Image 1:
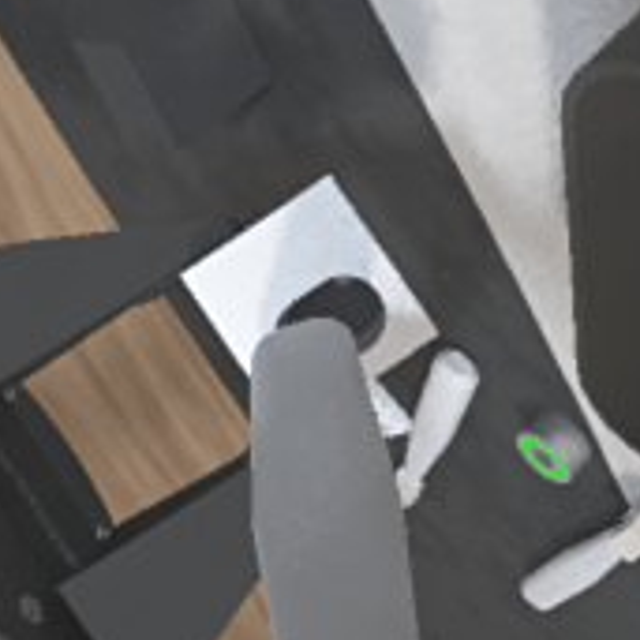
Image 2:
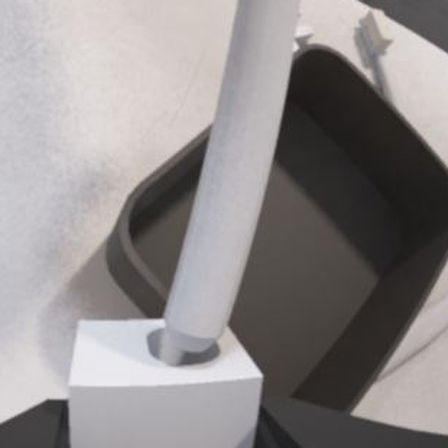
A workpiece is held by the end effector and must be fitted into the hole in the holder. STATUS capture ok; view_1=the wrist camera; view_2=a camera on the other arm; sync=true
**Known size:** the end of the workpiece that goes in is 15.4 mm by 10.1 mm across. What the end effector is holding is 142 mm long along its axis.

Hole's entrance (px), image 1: (330, 326)
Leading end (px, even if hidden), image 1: (302, 347)
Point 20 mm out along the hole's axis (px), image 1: (326, 337)
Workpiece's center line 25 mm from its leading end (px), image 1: (310, 405)
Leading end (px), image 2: (189, 340)
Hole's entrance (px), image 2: (182, 343)
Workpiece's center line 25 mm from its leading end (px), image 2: (229, 197)
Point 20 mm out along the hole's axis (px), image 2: (185, 236)
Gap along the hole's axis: 3 mm
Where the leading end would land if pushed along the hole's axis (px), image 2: (188, 355)
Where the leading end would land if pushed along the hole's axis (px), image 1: (303, 345)

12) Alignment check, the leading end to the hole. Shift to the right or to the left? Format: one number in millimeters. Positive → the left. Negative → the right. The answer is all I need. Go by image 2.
+1

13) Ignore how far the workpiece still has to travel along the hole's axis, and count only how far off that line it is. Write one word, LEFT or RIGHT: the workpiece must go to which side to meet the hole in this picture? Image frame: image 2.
LEFT

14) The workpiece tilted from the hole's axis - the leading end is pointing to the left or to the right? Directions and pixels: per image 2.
Left

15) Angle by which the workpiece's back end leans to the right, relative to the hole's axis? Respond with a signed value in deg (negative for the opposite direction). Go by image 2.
+13

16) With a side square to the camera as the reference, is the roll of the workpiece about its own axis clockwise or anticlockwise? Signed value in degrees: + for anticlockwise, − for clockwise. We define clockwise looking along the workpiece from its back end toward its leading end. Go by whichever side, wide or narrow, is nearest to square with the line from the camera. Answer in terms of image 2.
0

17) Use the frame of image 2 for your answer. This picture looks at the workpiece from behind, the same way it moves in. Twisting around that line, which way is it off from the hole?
Clockwise.

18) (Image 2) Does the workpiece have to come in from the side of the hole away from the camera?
No

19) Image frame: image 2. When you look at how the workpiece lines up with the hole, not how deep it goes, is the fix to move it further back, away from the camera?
Yes

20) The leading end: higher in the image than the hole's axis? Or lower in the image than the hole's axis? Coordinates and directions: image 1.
Lower

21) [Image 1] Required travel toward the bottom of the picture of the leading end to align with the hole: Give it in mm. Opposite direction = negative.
-3
